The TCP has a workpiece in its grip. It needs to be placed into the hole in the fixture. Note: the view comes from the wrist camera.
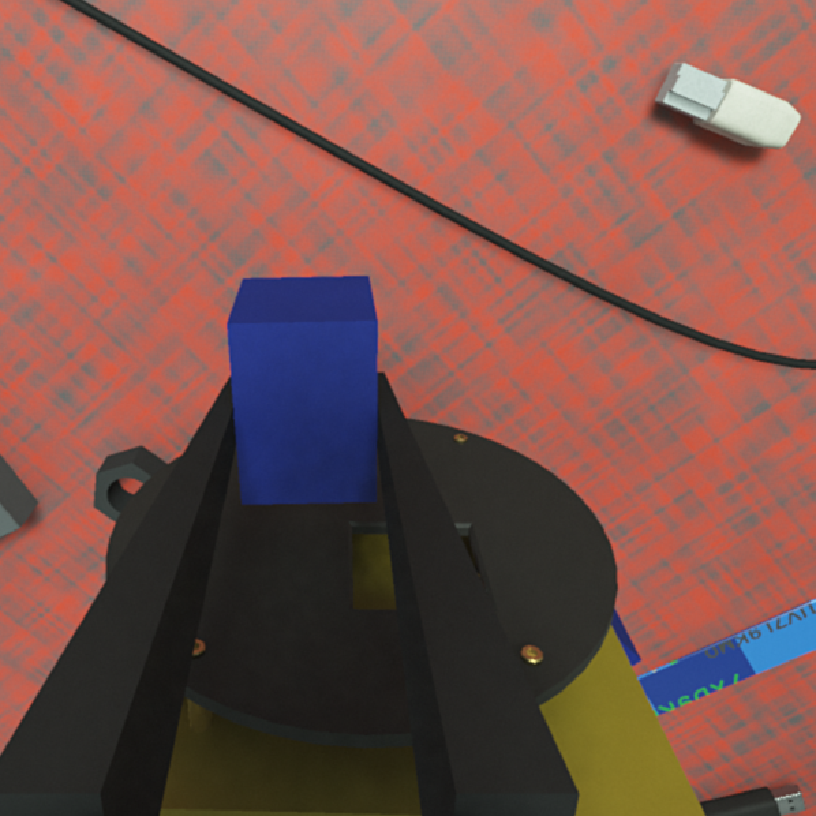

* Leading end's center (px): [310, 466]
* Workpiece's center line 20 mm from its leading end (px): [307, 398]
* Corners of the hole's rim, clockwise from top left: [352, 523], [469, 525], [492, 608], [353, 605]
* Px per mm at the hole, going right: 3.9
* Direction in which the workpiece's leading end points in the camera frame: [0.02, 0.92, 0.39]
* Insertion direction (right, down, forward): [0.00, 0.93, 0.36]
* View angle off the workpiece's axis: 57.2 degrees
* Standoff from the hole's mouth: 22 mm
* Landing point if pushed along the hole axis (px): [310, 536]
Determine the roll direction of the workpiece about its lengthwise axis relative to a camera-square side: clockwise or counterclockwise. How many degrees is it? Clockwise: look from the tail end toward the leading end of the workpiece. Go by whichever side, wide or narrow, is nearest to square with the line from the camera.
2.2 degrees clockwise
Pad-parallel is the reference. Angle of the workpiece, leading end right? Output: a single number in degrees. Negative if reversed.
+1.3
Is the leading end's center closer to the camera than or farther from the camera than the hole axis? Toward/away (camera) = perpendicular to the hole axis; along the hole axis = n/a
Farther
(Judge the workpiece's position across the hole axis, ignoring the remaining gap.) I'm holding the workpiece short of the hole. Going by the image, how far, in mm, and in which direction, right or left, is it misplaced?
28 mm, left
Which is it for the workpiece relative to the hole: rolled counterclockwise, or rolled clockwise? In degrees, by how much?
1.4 degrees counterclockwise
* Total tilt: 2.5 degrees
